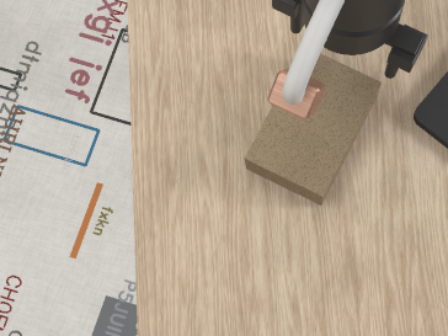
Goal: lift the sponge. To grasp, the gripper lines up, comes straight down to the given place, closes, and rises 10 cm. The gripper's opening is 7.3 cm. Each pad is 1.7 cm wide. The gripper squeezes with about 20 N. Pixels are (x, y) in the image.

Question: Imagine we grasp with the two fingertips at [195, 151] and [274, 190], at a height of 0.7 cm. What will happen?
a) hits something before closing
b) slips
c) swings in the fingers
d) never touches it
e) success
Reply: a
